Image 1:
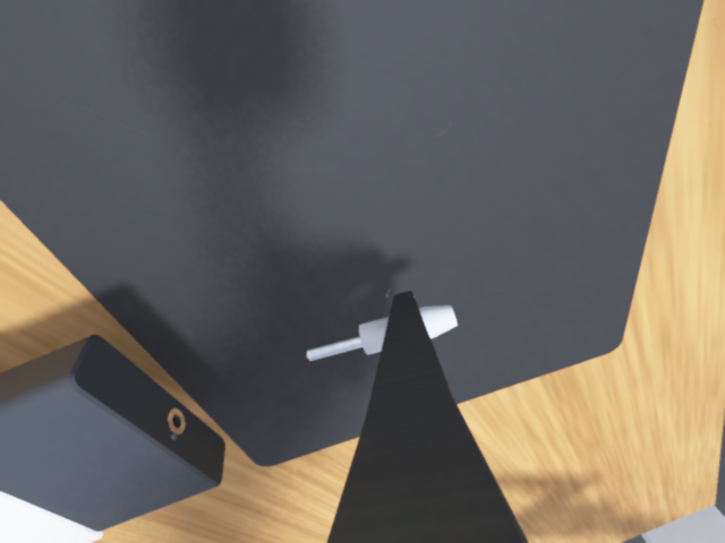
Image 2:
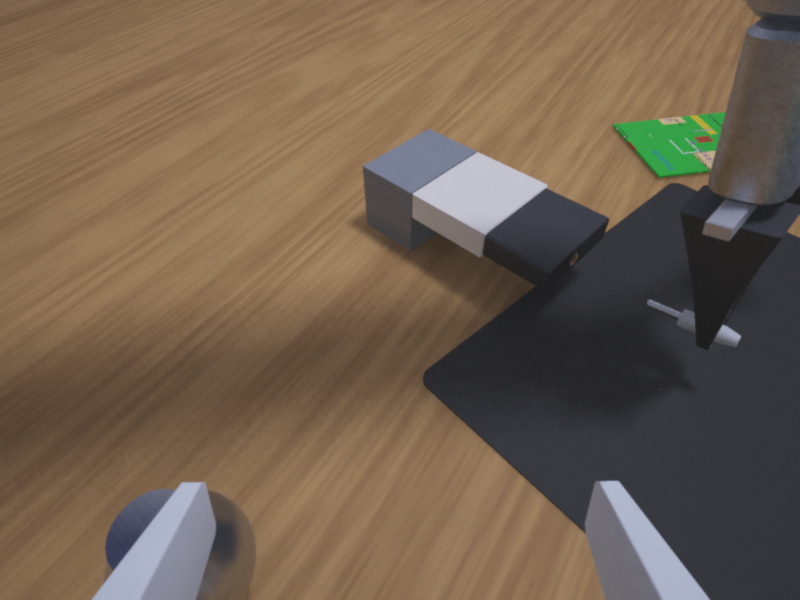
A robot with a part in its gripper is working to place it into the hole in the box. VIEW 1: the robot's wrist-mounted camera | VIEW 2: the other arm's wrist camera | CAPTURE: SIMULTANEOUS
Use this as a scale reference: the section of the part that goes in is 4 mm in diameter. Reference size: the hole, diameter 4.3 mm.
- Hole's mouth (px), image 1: (176, 421)
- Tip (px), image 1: (307, 354)
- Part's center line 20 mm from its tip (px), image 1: (370, 337)
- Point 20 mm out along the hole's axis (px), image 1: (236, 397)
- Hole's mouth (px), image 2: (573, 259)
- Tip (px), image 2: (647, 302)
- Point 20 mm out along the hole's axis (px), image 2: (605, 276)
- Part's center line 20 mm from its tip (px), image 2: (685, 318)
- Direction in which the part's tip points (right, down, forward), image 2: [-0.70, -0.42, 0.58]
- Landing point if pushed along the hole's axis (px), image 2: (574, 263)
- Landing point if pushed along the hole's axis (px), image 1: (175, 407)
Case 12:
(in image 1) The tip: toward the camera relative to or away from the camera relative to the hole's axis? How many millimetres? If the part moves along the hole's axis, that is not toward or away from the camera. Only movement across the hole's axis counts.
1.2 mm away
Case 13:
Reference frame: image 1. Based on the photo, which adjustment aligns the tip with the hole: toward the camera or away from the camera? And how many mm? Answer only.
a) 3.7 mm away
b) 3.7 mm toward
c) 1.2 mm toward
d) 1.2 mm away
c
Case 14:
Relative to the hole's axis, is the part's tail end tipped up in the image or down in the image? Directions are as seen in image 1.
Down
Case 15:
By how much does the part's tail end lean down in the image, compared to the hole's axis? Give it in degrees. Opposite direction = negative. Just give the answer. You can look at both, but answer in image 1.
6.3
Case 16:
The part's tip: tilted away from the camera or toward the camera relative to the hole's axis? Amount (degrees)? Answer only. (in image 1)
4.7° away
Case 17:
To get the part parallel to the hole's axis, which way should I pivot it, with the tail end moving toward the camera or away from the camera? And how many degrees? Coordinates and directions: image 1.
4.7° away
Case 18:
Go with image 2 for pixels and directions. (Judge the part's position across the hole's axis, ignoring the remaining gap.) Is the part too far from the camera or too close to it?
Too far from the camera, by 4.0 mm.
